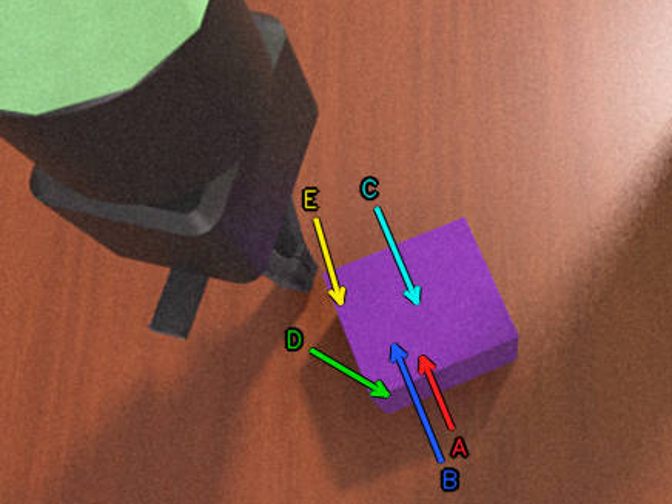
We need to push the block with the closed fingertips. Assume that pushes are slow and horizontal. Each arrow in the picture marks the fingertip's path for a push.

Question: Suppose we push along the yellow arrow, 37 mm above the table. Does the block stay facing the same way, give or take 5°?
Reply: No.
